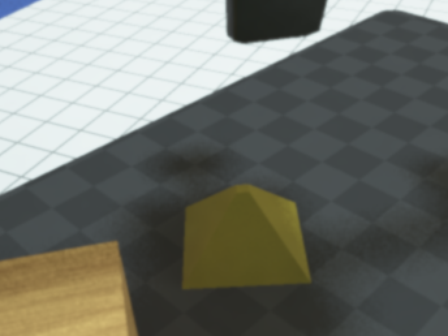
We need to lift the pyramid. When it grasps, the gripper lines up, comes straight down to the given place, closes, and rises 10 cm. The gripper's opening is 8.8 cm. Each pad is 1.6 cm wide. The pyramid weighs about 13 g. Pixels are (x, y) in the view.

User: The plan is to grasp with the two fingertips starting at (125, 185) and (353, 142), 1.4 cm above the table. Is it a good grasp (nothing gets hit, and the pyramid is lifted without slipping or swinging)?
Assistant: No.
